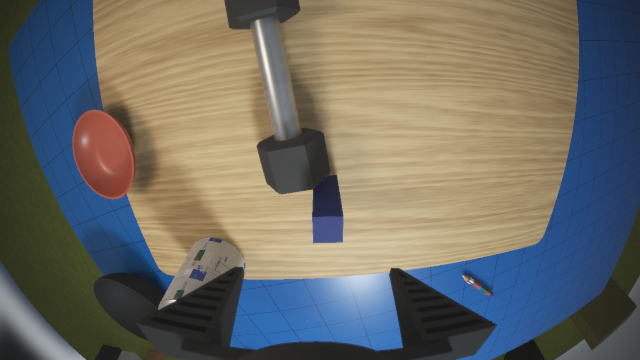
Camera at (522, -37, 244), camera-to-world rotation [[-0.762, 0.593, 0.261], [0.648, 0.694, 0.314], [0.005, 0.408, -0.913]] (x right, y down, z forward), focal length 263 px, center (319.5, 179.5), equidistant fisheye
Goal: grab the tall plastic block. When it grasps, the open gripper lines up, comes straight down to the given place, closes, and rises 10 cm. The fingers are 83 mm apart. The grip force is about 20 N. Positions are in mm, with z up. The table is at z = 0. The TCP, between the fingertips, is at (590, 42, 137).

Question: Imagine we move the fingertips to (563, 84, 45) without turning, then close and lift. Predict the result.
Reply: A finger hits the tall plastic block on the way in.

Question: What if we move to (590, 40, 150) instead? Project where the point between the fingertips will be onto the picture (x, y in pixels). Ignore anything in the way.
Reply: (314, 287)

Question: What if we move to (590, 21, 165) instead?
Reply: (285, 291)

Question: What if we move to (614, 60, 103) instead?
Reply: (308, 268)

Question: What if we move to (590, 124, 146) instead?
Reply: (392, 338)
